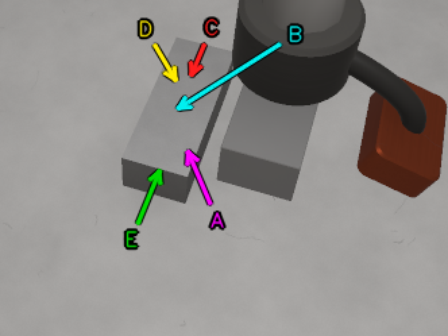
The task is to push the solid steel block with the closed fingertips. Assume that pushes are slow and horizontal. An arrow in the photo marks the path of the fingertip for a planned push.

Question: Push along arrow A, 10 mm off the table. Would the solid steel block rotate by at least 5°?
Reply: Yes.
